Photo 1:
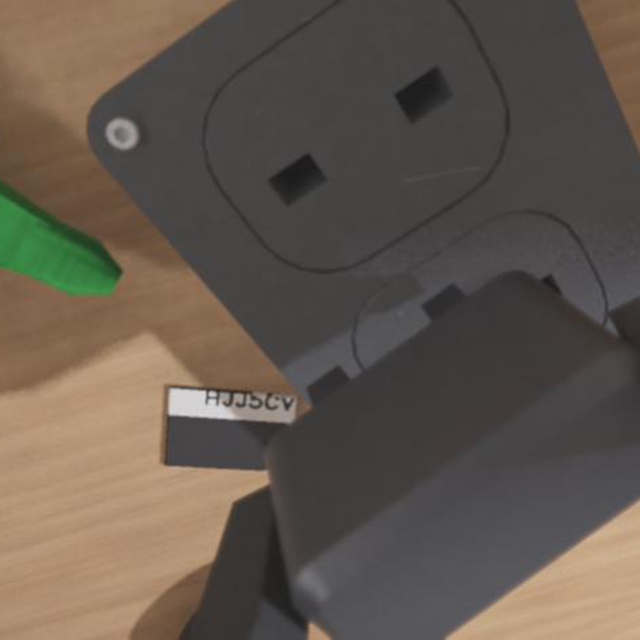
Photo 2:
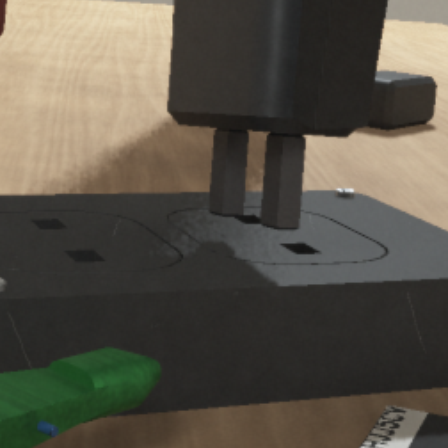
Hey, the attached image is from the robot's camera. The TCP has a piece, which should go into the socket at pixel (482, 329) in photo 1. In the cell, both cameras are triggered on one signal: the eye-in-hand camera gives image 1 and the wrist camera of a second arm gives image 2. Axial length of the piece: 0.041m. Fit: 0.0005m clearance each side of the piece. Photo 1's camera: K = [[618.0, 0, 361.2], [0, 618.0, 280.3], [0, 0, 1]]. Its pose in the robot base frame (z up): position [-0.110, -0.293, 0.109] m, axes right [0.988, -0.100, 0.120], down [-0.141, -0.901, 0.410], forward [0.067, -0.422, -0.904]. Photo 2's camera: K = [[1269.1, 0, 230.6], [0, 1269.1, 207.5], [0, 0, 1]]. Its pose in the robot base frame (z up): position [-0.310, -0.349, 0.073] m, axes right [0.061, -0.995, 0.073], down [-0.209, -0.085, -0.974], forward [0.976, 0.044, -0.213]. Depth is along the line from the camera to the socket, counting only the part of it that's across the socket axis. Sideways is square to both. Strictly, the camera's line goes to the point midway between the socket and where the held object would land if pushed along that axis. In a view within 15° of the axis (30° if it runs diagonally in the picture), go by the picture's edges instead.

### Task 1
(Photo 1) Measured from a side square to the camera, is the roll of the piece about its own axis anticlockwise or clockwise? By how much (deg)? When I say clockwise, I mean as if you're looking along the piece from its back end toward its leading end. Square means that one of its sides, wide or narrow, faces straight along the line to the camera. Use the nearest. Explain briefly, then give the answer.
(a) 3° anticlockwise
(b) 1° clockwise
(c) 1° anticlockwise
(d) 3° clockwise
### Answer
Across its leading end, its midline runs from (312, 394) to (457, 290)
Square to the camera, that would run from (309, 390) to (459, 294)
So it's rolled about 3° anticlockwise
Answer: a
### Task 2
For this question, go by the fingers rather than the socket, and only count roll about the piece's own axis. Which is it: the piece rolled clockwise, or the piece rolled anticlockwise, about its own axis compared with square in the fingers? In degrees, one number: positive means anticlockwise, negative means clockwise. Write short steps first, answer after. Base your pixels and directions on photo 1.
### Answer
Across its leading end, its midline runs from (312, 394) to (457, 290)
Square in the fingers, that would run from (312, 394) to (456, 289)
So it's rolled about 1° clockwise
Answer: -1
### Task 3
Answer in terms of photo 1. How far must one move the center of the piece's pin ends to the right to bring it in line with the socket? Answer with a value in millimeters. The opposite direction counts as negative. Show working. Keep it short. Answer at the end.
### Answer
Leading end at (384, 342), socket at (482, 329)
Gap along the axis ≈ 5.8 mm
Pushed straight in, it lands at (379, 324)
Its miss has a component of 91.0 px to the left
Scale that way ≈ 5.92 px/mm
Offset = 91.0 / 5.92 = 15.4 mm
Answer: +15.4
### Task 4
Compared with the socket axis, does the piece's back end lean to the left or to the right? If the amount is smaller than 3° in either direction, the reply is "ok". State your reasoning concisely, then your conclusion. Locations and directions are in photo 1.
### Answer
Leading end at (384, 342)
30 mm back along its center line: (462, 463)
If it were straight, that would be at (425, 472)
The difference has a component of 37.2 px to the right
At about 8.66 px/mm, that's 37.2 / 8.66 = 4.3 mm
Its back end leans asin(4.3 / 30) = 8° that way, so its leading end points to the left
Answer: Right
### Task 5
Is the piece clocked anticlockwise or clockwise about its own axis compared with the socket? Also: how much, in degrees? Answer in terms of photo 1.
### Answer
0°
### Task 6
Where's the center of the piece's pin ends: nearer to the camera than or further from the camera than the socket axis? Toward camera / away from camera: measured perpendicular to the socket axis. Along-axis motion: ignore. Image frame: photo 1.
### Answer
Nearer
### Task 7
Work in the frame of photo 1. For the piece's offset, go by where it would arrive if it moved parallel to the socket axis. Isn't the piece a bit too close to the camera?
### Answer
Yes
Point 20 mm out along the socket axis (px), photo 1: (523, 397)
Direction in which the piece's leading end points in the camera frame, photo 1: [-0.26, -0.38, 0.89]
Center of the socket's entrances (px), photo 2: (274, 233)
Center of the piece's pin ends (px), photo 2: (251, 221)
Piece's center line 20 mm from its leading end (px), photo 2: (259, 103)
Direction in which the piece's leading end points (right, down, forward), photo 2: [-0.07, 1.00, 0.07]
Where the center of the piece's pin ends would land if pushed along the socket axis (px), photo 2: (248, 254)
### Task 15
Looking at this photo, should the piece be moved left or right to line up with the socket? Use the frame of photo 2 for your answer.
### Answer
It should be moved right.
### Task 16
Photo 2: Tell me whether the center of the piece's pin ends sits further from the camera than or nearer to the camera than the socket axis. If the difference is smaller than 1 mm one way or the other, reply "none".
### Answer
Nearer
